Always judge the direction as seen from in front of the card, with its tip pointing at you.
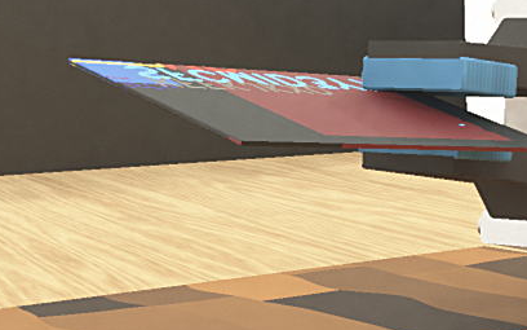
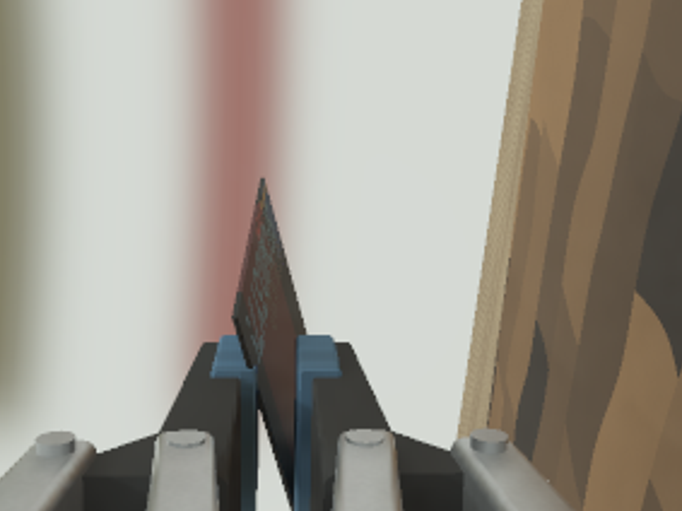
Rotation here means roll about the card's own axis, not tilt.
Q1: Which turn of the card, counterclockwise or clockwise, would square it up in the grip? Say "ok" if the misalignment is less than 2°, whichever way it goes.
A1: counterclockwise

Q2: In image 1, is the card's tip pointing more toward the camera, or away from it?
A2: toward

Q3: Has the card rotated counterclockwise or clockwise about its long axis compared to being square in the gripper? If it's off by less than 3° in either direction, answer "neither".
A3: clockwise
